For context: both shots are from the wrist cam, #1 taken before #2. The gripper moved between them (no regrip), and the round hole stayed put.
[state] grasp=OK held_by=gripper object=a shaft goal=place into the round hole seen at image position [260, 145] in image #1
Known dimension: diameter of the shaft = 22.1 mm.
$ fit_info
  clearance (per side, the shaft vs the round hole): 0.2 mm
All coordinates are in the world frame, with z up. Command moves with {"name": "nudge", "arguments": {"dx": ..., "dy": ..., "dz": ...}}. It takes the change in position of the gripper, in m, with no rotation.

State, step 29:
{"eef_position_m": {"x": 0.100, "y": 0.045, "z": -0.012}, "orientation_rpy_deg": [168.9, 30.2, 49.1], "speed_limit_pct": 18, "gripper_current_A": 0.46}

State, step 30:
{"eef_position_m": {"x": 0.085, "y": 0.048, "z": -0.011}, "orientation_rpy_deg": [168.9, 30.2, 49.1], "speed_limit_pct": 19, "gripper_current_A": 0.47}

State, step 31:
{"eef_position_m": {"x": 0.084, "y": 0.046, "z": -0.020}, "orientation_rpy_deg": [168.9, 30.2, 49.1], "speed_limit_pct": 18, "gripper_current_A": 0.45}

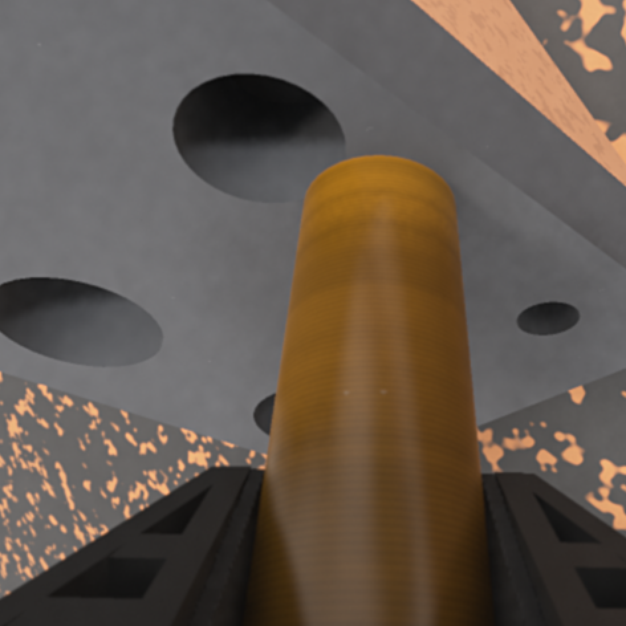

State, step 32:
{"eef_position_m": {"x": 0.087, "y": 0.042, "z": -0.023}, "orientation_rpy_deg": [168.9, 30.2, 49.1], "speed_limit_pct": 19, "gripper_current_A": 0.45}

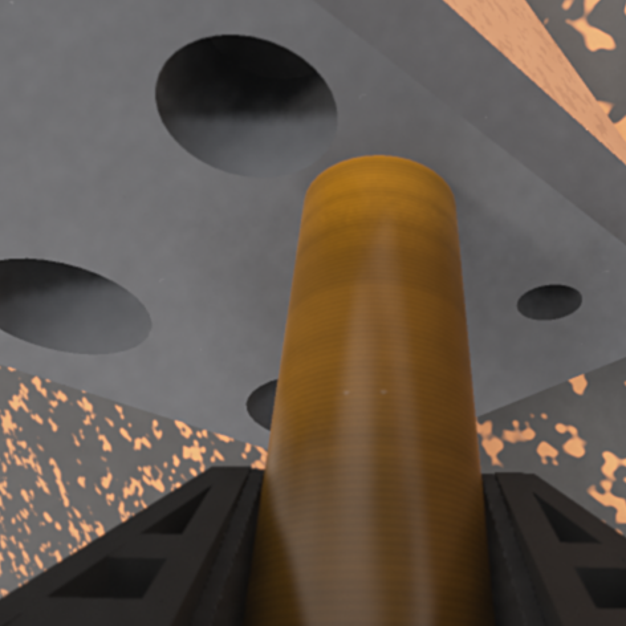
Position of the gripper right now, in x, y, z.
{"x": 0.087, "y": 0.042, "z": -0.023}
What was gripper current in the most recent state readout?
0.45 A
